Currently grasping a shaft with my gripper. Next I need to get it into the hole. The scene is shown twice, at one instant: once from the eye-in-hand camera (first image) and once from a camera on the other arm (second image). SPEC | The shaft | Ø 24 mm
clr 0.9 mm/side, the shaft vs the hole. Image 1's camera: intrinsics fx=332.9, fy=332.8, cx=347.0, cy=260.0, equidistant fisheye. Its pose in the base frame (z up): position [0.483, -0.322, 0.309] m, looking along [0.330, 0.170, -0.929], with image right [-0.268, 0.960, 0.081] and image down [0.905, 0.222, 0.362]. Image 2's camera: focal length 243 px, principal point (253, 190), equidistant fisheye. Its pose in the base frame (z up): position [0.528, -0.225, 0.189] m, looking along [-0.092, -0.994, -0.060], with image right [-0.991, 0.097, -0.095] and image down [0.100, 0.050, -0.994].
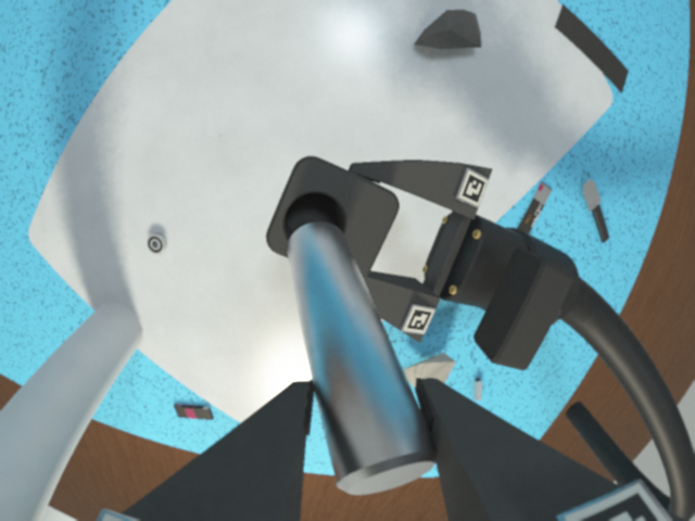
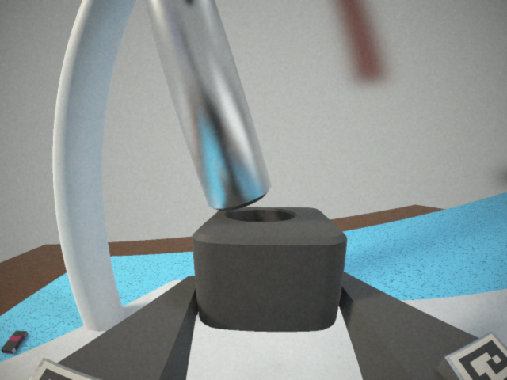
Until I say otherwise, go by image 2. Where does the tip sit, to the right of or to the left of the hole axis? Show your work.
Tip at (240, 197), hole at (260, 213)
Gap along the axis ≈ 6.5 mm
Pushed straight in, it lands at (240, 215)
Its miss has a component of 19.7 px to the left
Scale that way ≈ 2.69 px/mm
Offset = 19.7 / 2.69 = 7.3 mm
Answer: left
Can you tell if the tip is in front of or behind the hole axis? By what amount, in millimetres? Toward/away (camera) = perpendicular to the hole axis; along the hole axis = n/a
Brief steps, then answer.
Tip at (240, 197), hole at (260, 213)
Gap along the axis ≈ 6.5 mm
Pushed straight in, it lands at (240, 215)
Its miss has a component of 1.4 px toward the viewer
Scale that way ≈ 0.54 px/mm
Offset = 1.4 / 0.54 = 2.6 mm
Answer: 2.6 mm in front
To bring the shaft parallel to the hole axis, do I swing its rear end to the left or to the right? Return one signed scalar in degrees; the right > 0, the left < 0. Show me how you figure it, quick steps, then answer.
Tip at (240, 197)
50 mm back along its center line: (197, 63)
If it were straight, that would be at (241, 64)
The difference has a component of 40.0 px to the left
At about 2.79 px/mm, that's 40.0 / 2.79 = 14.3 mm
Its rear end leans asin(14.3 / 50) = 17° that way, so its tip points to the right
Answer: 17
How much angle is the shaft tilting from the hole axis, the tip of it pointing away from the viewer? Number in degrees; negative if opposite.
13
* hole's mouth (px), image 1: (314, 223)
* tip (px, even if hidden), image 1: (316, 245)
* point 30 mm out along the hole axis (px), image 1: (320, 239)
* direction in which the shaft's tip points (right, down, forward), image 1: [-0.24, -0.59, 0.77]
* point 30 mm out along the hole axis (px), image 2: (260, 133)
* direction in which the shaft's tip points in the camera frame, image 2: [0.28, 0.91, 0.31]
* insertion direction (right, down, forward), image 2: [0.00, 0.99, 0.10]
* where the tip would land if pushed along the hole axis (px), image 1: (315, 241)
